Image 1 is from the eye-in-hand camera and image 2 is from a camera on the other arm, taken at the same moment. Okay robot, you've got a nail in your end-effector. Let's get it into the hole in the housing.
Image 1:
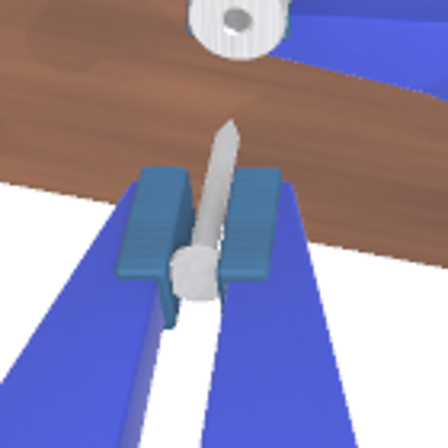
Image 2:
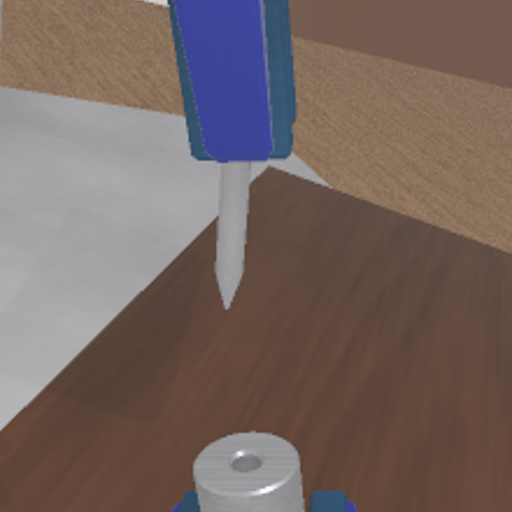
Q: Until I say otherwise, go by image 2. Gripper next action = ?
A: Swing the nail's rear end 11° left and 3° to the far side, pivoting on its leading end. Shift the nail 1.9 mm to the far side. Then slide it straight in.
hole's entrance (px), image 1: [236, 22]
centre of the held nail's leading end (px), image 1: [231, 120]
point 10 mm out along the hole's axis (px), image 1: [228, 65]
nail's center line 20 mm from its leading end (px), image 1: [212, 209]
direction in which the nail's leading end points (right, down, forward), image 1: [-0.02, -0.49, 0.87]
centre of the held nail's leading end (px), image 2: [226, 308]
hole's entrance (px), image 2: [246, 460]
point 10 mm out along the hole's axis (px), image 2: [236, 394]
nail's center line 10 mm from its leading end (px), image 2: [232, 220]
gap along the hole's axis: 22.2 mm
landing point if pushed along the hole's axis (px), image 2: [250, 469]
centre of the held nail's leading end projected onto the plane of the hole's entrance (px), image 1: [249, 18]
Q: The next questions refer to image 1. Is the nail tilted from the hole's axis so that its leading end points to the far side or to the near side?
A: far side
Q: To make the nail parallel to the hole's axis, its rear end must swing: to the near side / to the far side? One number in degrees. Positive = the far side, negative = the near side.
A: +11
